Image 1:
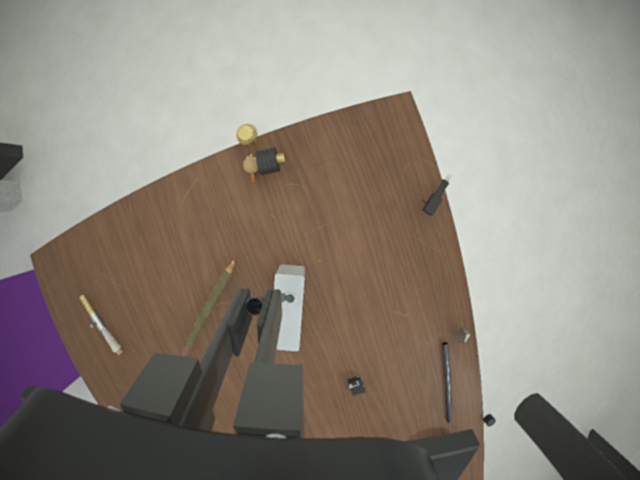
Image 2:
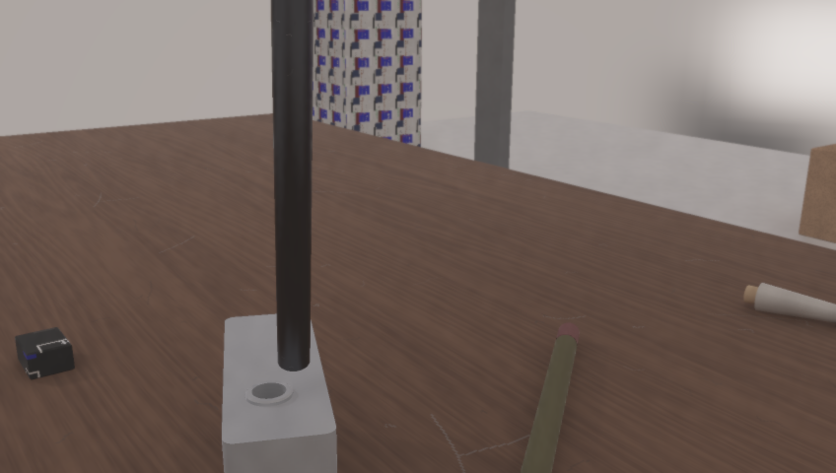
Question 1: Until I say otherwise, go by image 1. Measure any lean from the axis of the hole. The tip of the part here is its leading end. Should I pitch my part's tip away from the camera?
No.

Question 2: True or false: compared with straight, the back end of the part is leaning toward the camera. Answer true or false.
true

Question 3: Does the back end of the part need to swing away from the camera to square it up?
Yes

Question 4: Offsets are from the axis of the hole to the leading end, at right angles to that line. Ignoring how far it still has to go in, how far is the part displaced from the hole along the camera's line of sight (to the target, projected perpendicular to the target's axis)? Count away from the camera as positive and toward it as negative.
-3 mm

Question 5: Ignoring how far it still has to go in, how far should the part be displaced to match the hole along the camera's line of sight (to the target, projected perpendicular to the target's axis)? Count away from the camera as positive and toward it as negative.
+3 mm

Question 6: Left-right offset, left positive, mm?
7 mm
